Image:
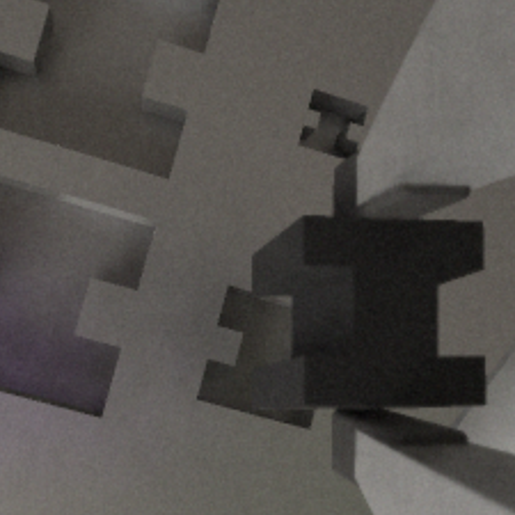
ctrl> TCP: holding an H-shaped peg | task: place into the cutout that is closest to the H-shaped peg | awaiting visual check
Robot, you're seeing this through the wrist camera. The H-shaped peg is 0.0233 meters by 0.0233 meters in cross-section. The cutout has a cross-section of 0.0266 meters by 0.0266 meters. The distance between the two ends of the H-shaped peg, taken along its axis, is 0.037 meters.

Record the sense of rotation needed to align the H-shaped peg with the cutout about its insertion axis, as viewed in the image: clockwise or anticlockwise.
clockwise
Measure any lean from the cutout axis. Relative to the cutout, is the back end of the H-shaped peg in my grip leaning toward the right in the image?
Yes
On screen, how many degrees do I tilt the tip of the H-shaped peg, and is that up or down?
4.1°, up
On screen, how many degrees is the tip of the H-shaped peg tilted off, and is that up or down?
4.1°, down
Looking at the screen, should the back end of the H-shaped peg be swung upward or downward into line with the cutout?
downward
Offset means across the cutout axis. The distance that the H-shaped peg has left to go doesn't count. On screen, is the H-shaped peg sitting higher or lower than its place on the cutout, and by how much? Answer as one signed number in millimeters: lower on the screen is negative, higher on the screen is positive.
+5.6 mm
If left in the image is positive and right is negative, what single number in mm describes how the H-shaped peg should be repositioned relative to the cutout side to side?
-1.9 mm
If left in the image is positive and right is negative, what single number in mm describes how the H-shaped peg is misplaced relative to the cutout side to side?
+1.9 mm
